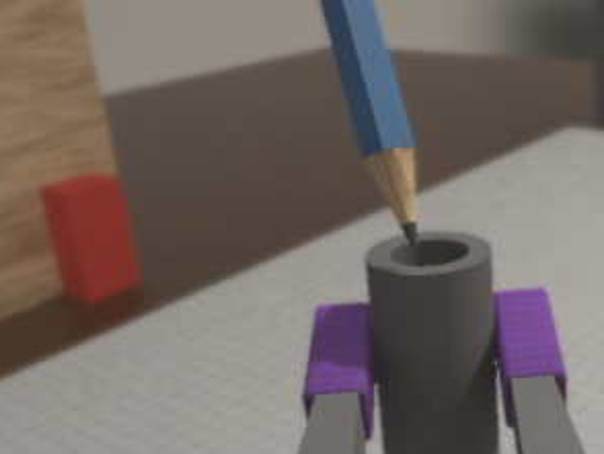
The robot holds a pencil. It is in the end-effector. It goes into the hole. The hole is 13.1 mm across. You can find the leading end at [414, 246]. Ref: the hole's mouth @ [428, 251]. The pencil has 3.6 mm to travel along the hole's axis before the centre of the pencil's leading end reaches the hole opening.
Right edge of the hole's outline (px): [468, 248]
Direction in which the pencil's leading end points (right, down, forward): [0.27, 0.96, -0.09]
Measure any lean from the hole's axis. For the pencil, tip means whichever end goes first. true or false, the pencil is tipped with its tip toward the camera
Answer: true
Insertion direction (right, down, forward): [0.04, 0.94, 0.33]
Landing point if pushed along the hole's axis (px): [416, 268]
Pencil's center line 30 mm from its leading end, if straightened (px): [400, 50]
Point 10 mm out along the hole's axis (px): [424, 192]
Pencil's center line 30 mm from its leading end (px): [364, 64]
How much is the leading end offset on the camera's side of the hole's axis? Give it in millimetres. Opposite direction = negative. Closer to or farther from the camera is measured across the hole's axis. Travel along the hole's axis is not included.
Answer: 7
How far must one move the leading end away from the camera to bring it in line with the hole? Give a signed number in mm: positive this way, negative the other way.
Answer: 7
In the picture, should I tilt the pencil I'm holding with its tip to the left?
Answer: Yes
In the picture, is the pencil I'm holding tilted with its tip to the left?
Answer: No
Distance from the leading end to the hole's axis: 8 mm
